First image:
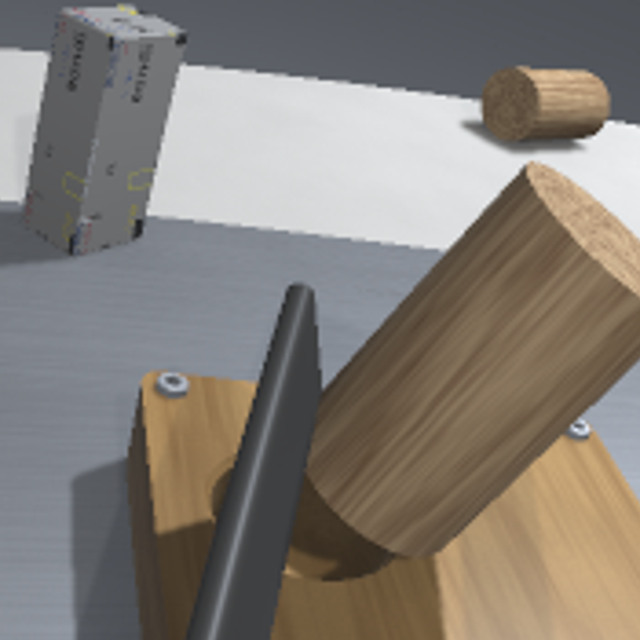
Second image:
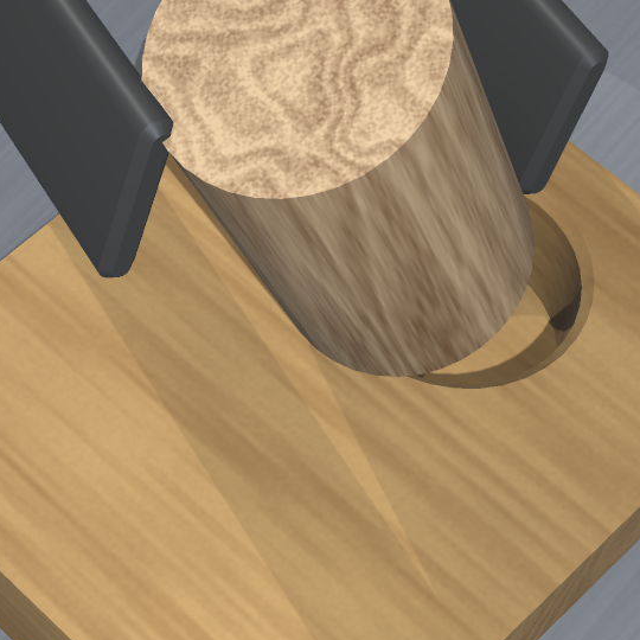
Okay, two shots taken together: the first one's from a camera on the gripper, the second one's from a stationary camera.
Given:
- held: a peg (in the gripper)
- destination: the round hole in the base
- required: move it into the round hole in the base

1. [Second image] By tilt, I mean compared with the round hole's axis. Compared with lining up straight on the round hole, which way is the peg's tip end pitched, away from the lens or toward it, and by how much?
Away from the lens, 15.3°

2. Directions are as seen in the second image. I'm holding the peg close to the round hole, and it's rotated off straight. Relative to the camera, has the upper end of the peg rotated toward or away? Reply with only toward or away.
toward

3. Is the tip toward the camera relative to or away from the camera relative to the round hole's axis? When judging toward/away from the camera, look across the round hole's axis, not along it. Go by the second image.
toward

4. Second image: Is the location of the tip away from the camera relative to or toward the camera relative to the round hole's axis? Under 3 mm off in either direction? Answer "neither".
toward

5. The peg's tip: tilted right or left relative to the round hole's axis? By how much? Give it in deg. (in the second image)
right, 15.6°

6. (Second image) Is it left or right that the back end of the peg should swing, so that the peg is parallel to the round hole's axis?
right
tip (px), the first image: [374, 479]
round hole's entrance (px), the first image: [305, 509]
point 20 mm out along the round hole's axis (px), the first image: [336, 409]
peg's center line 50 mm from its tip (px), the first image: [590, 255]
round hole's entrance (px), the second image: [458, 270]
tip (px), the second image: [404, 254]
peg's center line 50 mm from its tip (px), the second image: [302, 67]
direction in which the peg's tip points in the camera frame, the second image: [0.32, 0.28, 0.90]
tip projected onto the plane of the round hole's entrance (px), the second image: [394, 296]
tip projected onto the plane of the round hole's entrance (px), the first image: [358, 525]

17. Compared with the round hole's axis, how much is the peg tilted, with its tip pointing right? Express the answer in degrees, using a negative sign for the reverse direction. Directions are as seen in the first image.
-21.6

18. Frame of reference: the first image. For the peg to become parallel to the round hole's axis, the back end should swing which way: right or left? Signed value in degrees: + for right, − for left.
-21.6
